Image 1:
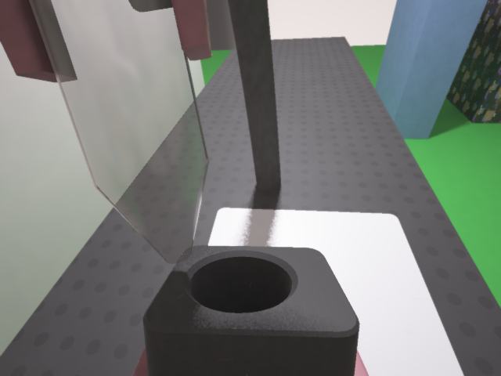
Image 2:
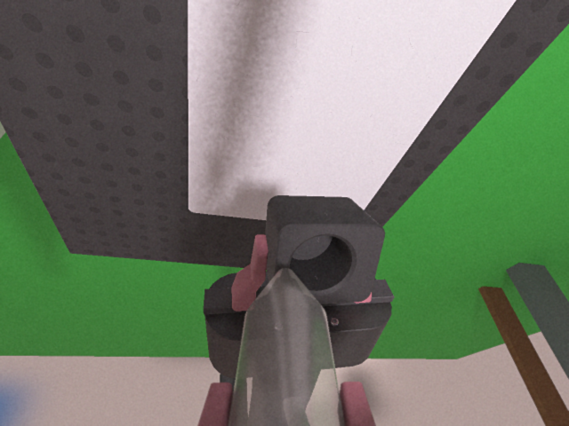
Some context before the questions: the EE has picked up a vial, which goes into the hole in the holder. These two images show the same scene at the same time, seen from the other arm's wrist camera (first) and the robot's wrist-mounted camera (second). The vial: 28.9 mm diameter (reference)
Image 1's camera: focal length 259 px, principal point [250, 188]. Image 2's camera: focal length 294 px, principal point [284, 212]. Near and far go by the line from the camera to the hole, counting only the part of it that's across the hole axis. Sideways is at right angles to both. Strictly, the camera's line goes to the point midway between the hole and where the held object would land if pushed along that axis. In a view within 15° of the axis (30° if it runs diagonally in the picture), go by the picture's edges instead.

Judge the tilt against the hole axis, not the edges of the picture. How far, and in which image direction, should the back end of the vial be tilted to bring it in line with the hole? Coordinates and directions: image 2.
11° to the right
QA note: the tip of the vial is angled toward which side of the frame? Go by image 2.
Right
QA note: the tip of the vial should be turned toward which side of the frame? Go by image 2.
Left
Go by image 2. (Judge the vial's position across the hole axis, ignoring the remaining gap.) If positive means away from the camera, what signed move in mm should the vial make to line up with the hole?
+7.7 mm
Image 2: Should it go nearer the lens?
No
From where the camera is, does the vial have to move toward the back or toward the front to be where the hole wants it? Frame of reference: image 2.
back
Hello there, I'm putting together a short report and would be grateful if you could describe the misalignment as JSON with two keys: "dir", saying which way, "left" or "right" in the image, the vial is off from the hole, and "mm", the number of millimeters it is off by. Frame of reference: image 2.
{"dir": "left", "mm": 16.6}
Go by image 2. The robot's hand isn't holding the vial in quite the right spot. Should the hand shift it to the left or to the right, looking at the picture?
It should shift it to the right.
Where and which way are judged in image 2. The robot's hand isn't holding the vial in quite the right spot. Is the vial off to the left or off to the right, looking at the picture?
It's off to the left.
